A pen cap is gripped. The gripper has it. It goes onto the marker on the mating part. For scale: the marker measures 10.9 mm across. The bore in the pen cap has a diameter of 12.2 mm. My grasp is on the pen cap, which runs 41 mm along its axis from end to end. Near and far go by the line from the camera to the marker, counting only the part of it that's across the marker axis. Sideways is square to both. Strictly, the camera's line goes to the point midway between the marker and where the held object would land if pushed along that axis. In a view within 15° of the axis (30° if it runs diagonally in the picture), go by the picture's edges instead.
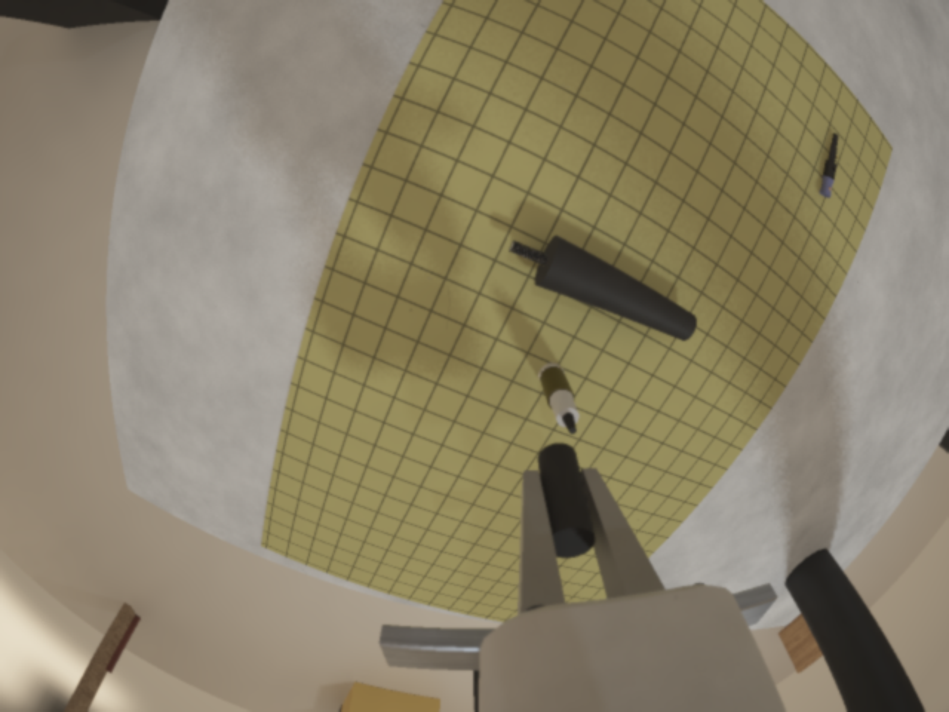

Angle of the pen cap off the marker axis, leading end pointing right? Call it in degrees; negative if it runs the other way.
4
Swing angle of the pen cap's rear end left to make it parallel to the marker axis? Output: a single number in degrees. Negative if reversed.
-4
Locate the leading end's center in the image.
x=557, y=457
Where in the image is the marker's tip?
x=572, y=431
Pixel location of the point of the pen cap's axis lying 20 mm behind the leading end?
x=563, y=494
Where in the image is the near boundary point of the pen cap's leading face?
x=552, y=443
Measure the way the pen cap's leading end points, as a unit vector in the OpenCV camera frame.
[0.06, -0.41, 0.91]
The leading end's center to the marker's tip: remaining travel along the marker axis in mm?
17 mm
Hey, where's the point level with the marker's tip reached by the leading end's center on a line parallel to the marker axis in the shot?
x=550, y=432
